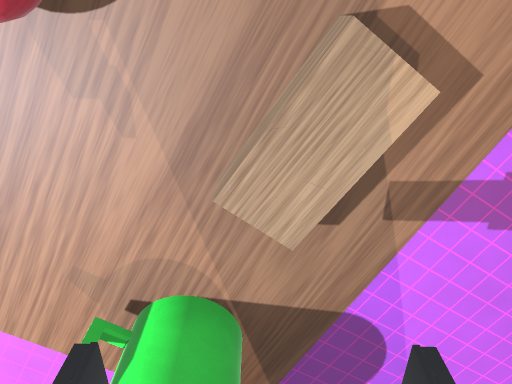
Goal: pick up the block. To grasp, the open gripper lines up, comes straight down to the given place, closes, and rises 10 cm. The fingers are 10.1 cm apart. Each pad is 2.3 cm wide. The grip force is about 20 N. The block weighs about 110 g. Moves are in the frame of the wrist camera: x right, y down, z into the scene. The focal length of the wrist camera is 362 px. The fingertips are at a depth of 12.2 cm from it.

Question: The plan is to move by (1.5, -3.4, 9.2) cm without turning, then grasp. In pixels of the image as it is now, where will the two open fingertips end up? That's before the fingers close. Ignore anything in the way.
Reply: (195, 233) and (365, 234)

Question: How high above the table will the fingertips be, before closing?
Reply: 2.4 cm

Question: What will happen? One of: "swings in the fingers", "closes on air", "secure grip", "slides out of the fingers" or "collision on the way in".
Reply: slides out of the fingers

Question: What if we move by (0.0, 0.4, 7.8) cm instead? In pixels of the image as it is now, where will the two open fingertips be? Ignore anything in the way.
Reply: (163, 305) and (346, 306)

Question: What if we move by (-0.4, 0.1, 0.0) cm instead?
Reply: (92, 368) and (393, 371)

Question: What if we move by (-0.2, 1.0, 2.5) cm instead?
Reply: (125, 360) and (374, 362)

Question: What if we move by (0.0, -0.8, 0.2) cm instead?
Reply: (107, 339) and (402, 342)
